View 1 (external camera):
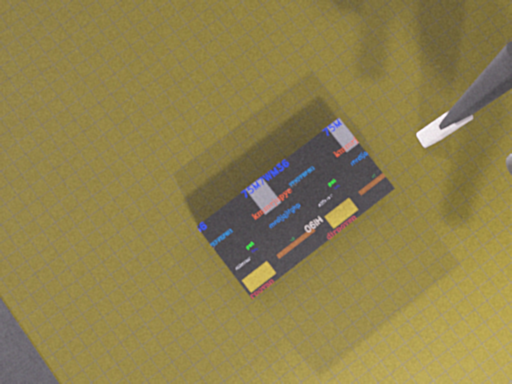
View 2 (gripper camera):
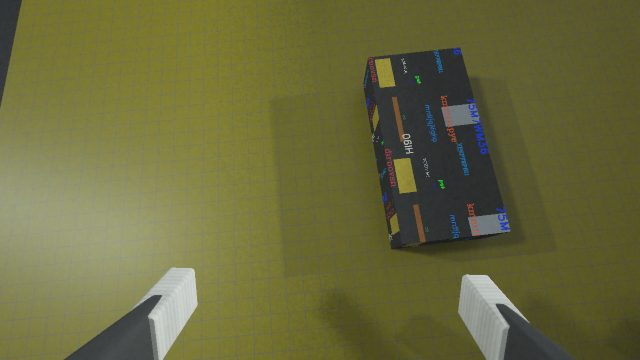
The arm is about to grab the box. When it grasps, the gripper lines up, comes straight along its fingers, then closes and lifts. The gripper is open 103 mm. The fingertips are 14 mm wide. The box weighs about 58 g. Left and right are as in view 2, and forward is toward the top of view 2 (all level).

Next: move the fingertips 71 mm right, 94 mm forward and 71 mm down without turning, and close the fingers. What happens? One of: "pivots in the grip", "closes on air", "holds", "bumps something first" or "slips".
holds

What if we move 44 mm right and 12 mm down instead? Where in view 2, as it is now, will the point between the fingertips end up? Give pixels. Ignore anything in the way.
[429, 290]

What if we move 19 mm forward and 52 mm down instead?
[326, 252]
